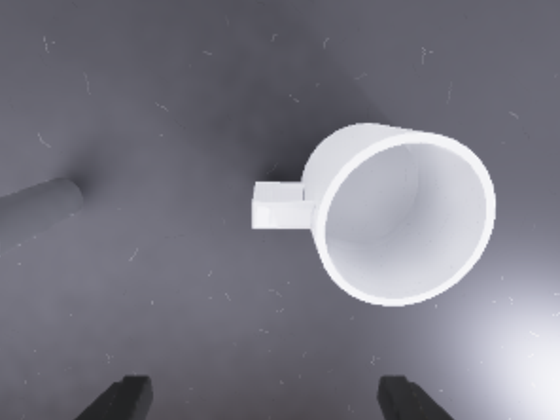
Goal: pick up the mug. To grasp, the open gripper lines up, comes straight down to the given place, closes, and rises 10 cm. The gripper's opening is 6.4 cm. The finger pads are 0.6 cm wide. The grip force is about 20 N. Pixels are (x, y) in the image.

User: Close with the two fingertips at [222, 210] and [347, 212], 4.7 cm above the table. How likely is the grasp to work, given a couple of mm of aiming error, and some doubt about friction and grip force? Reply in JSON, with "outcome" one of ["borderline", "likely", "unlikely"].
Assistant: {"outcome": "likely"}
